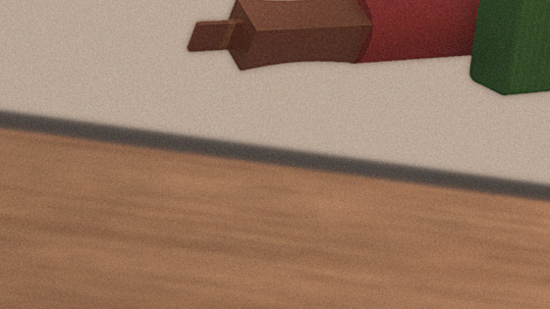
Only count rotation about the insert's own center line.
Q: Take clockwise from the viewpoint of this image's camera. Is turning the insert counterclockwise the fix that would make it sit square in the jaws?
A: Yes
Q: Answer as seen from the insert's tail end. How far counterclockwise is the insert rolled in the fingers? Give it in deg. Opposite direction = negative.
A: 27
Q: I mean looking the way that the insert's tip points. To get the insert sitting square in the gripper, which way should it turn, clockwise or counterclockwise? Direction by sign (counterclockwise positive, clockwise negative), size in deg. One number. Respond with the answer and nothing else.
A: -27
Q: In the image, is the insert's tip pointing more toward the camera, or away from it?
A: Toward
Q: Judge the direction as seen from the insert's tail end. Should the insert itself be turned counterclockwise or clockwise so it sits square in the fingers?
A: Clockwise
